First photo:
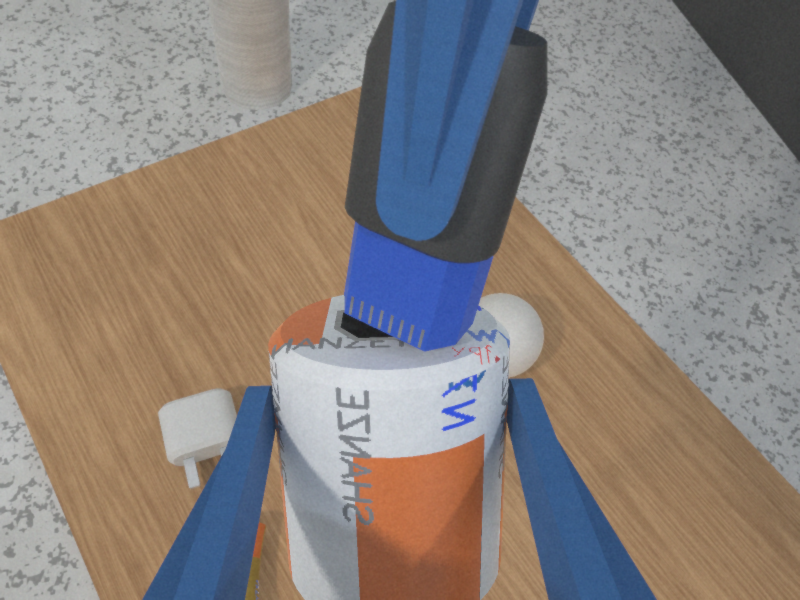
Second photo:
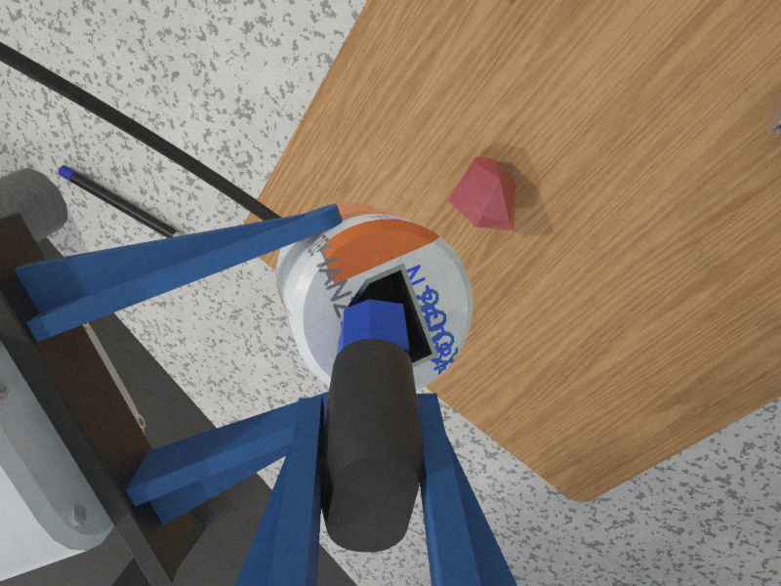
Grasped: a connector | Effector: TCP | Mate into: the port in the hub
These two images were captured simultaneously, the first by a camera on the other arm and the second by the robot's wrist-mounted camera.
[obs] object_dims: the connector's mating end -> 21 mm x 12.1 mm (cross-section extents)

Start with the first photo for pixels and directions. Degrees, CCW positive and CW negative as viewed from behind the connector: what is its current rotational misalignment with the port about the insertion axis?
-29°
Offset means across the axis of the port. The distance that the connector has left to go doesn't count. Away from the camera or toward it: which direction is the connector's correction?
Away from the camera.
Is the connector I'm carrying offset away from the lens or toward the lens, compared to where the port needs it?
It's offset toward the lens.
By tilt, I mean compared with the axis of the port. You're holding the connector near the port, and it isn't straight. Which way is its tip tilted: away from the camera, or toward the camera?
away
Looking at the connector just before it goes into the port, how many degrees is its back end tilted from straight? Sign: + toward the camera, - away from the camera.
+16°
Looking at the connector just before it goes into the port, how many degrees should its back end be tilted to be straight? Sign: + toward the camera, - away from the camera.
-16°
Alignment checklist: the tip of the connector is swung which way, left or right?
left
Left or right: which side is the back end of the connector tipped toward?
Right
